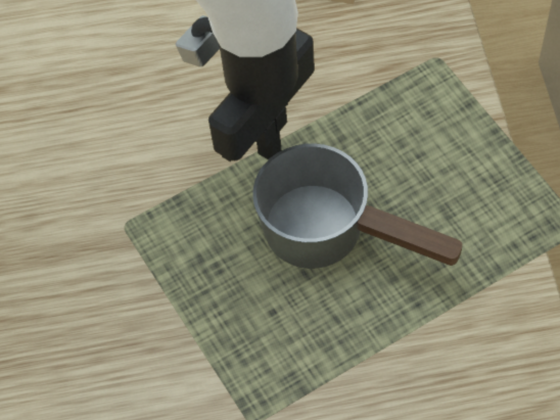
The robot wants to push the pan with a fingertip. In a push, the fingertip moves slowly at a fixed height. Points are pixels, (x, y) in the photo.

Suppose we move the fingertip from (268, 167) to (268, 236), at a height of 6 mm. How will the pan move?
It slides, and turns counterclockwise by about 45° (seen from above).
